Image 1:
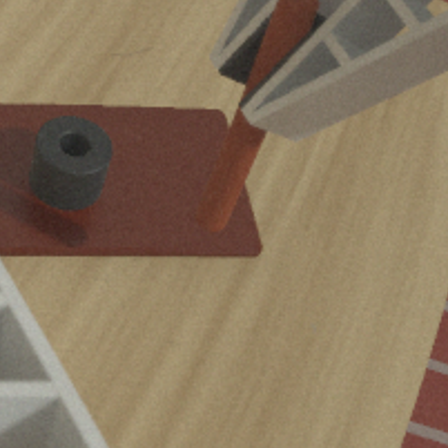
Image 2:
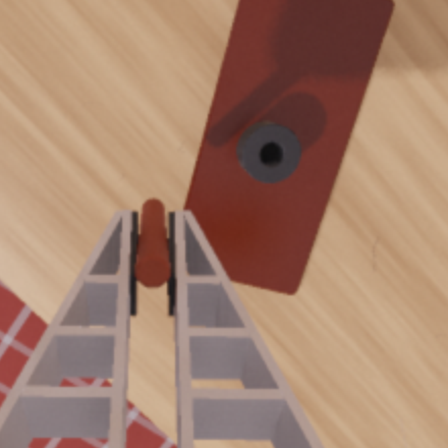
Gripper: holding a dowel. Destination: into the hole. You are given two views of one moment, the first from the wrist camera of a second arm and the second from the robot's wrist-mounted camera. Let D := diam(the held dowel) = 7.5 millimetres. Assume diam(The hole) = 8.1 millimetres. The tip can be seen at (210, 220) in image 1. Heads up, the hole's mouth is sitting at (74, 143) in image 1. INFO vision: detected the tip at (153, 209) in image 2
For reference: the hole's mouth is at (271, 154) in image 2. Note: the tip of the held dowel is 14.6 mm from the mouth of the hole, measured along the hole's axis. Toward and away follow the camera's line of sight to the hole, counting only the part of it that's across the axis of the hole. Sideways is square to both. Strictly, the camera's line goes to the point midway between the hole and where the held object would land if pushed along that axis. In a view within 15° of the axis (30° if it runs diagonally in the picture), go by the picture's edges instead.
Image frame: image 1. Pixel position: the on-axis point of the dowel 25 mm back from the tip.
(241, 147)
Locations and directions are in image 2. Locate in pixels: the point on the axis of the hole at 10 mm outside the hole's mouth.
(277, 157)
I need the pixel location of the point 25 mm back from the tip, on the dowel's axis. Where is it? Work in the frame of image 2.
(153, 227)
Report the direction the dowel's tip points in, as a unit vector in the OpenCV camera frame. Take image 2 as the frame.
[0.02, -0.30, 0.95]
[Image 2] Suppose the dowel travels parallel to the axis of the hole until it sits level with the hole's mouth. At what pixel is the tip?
(153, 200)
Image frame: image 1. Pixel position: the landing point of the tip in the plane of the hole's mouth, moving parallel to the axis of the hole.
(193, 257)
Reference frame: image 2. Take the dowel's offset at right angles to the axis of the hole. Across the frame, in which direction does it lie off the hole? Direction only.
left
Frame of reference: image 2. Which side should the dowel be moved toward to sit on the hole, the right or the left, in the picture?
right
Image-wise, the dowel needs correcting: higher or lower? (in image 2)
Higher
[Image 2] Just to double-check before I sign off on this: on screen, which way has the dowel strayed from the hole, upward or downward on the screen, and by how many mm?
Downward, 15.9 mm
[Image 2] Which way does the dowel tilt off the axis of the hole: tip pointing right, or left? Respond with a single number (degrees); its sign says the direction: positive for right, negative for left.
0
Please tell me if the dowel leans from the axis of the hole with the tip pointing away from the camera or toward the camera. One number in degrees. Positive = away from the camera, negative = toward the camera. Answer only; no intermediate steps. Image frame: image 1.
0
